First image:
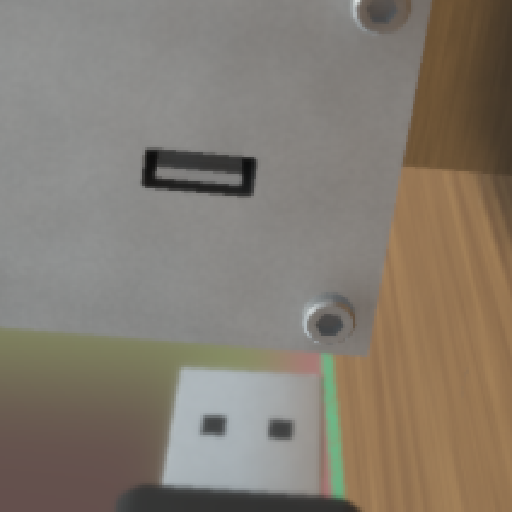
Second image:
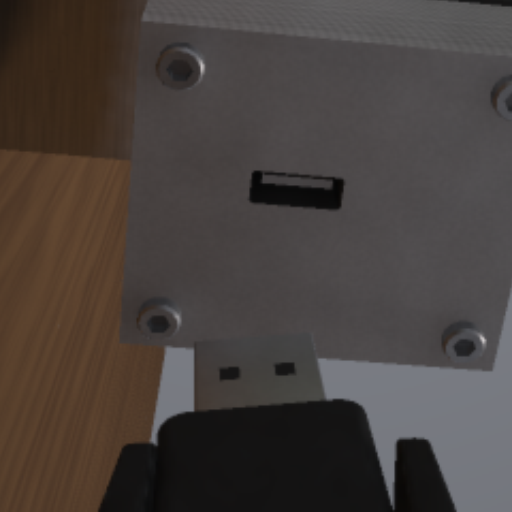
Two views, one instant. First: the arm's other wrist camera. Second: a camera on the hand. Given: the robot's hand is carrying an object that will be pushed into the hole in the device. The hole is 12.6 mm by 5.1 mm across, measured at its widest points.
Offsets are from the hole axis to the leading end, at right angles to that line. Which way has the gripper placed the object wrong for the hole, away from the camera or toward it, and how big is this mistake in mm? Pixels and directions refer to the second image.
Toward the camera, 1.9 mm.

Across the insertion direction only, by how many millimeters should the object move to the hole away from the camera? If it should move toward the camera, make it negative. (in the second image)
+1.9 mm

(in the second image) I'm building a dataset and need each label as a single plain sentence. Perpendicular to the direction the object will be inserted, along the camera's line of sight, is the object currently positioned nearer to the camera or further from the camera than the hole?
It is positioned nearer to the camera.

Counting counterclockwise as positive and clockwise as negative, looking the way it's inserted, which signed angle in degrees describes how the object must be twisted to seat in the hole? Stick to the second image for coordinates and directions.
-6°

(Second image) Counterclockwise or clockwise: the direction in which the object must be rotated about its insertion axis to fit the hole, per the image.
clockwise

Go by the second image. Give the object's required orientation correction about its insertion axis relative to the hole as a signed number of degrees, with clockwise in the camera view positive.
6°

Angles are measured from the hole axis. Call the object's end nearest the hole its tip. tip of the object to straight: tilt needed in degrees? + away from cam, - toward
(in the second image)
-8°

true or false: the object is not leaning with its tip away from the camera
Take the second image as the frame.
false

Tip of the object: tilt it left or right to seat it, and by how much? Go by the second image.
Right by 5°

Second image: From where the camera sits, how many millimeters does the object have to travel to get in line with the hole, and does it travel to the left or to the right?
5.1 mm, to the right
